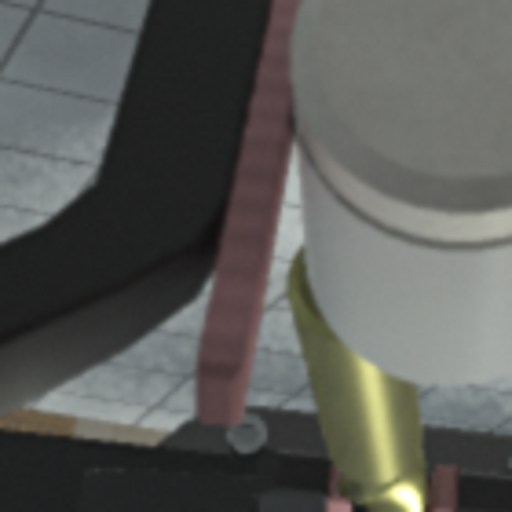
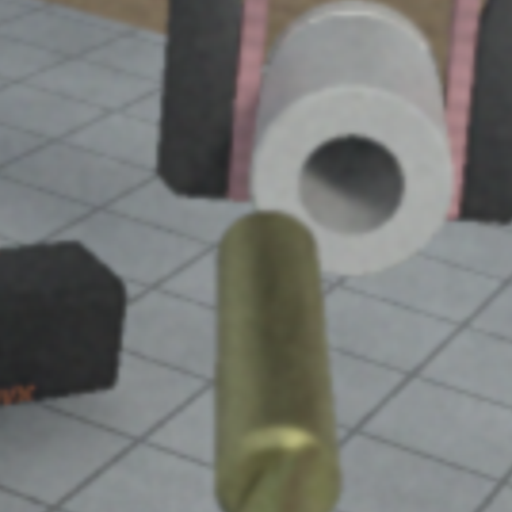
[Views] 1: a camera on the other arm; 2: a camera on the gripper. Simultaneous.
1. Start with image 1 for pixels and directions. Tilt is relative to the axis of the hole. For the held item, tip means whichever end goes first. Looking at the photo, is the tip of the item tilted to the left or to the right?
To the left.

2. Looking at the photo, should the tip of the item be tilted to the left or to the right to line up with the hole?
To the right.

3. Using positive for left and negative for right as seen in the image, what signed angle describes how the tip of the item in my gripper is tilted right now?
3°

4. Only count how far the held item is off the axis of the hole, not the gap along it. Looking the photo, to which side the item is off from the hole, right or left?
Left

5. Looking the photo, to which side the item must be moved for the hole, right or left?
Right

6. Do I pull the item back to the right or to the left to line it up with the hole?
right

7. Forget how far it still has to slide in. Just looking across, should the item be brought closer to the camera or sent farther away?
closer

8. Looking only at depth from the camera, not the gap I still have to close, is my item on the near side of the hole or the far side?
It's on the far side.

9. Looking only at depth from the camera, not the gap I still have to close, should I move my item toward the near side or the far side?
Toward the near side.
